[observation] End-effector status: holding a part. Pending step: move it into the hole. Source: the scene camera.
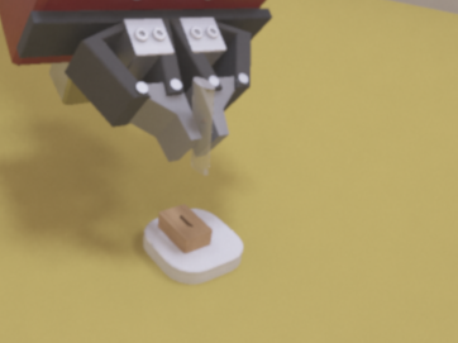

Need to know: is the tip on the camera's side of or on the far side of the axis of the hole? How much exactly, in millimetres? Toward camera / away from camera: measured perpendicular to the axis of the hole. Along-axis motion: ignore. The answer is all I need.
camera's side, 3.4 mm
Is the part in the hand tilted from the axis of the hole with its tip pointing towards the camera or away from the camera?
away
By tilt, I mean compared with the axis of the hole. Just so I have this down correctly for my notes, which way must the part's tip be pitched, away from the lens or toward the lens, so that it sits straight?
Toward
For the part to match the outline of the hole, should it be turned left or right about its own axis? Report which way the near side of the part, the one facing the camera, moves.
left
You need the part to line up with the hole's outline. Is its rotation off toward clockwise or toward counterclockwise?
It's off toward counterclockwise.
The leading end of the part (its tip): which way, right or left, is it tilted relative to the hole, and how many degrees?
Right, 3°
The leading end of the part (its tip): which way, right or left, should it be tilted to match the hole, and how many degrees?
Left, 3°
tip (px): (198, 171)
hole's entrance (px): (185, 221)
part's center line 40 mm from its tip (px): (203, 98)
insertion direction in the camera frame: [-0.10, 0.90, 0.43]
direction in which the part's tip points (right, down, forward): [-0.02, 0.75, 0.66]
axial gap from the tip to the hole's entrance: 28.8 mm
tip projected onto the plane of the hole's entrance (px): (191, 226)
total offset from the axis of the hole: 4.5 mm
